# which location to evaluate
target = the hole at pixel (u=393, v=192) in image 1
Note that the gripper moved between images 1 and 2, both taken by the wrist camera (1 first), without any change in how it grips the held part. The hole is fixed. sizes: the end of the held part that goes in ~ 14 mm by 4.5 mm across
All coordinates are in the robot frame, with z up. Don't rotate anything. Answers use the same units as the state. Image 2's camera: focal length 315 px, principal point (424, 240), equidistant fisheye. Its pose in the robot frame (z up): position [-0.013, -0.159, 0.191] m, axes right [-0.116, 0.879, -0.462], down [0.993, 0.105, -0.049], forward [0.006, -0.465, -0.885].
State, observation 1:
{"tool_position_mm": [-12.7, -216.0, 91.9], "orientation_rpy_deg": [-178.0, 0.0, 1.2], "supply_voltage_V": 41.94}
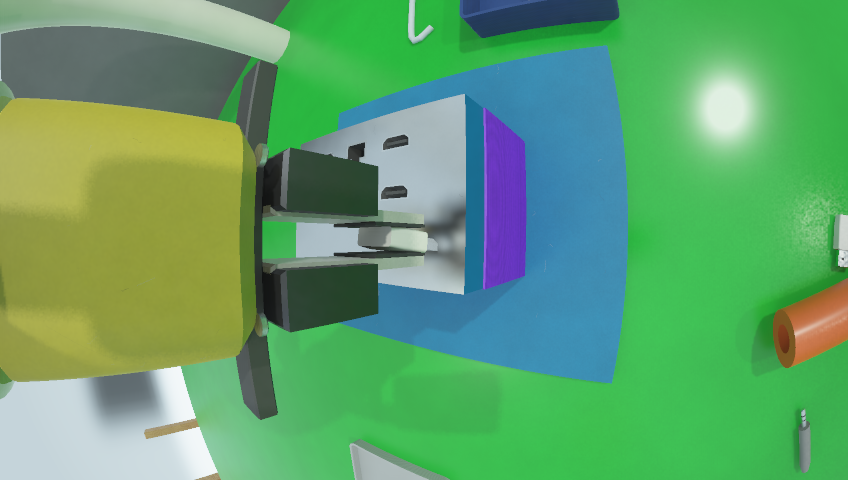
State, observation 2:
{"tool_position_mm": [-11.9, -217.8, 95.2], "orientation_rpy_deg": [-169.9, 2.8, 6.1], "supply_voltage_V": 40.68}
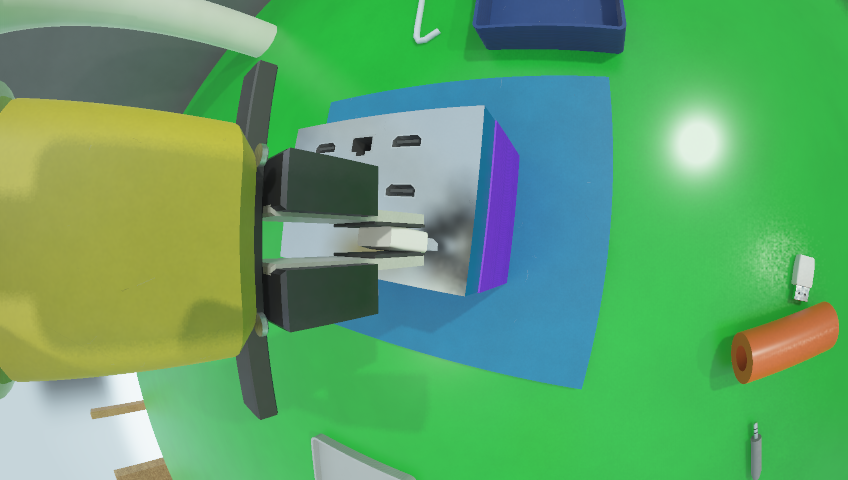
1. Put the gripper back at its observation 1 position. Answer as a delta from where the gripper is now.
[-0.8, 1.8, -3.3]
